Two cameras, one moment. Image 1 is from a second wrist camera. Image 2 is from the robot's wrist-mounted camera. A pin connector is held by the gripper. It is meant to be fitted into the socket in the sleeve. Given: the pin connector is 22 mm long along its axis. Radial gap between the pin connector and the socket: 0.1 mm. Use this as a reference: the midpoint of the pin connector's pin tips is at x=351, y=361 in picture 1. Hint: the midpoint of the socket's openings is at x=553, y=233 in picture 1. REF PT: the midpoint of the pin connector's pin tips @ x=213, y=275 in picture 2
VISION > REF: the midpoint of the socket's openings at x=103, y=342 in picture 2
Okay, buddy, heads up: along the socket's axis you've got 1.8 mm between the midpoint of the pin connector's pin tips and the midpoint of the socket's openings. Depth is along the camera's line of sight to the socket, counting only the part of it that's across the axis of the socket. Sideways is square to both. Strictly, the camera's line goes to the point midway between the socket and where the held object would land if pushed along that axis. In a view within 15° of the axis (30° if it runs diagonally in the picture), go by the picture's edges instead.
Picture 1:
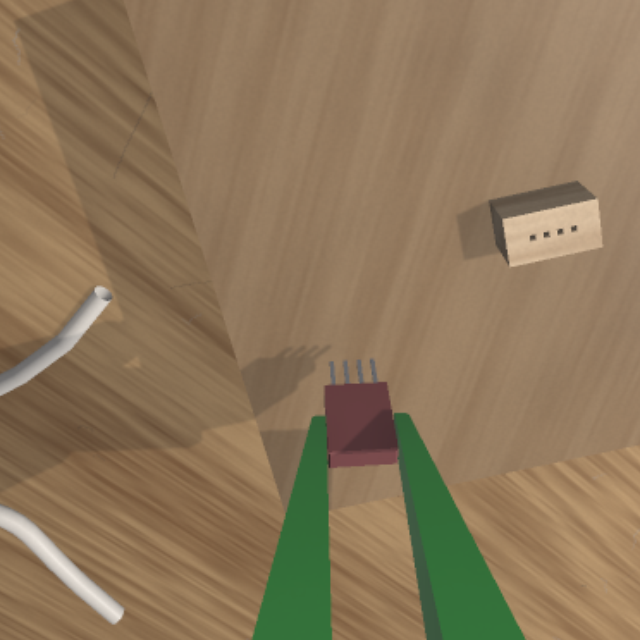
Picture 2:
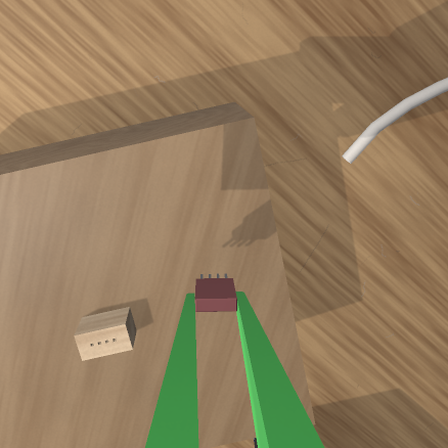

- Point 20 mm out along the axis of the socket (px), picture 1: x=598, y=286
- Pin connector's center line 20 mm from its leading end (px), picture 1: x=362, y=450
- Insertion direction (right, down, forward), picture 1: [-0.05, -0.31, 0.95]
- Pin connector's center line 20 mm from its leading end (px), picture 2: x=215, y=302
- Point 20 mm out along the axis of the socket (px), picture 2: x=88, y=391
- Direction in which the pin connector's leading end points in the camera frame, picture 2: [-0.01, -0.04, 1.00]
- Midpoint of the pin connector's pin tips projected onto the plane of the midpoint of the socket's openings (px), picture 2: x=213, y=272
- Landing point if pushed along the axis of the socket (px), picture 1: x=351, y=355

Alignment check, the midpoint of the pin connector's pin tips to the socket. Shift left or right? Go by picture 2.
Left

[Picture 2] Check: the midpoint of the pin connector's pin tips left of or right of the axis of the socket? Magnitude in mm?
Right, 32.5 mm

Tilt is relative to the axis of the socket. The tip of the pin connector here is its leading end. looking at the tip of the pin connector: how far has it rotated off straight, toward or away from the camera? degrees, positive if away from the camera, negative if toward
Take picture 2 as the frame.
+8.5°

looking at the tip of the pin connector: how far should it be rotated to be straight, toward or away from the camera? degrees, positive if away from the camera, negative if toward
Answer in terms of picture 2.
-8.5°

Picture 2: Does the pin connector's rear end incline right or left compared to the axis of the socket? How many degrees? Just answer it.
Left, 2.9 degrees

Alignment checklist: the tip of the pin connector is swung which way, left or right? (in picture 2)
right

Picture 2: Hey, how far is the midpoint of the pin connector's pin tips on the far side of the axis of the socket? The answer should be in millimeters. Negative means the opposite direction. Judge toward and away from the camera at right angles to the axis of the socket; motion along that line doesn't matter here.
-29.9

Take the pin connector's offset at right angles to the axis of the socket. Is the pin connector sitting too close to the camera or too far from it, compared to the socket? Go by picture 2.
Too close

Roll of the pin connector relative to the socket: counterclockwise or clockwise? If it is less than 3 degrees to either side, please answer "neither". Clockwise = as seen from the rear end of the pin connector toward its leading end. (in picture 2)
Clockwise

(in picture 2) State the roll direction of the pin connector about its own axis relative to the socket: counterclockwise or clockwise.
Clockwise
